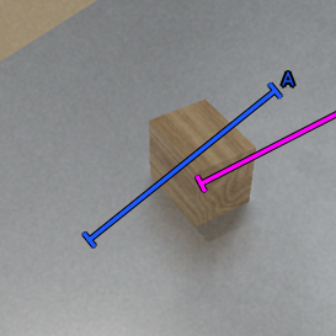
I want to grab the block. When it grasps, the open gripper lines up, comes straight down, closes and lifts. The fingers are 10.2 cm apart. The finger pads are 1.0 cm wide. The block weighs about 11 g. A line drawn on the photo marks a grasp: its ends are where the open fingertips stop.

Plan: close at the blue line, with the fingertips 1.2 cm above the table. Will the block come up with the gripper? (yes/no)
yes
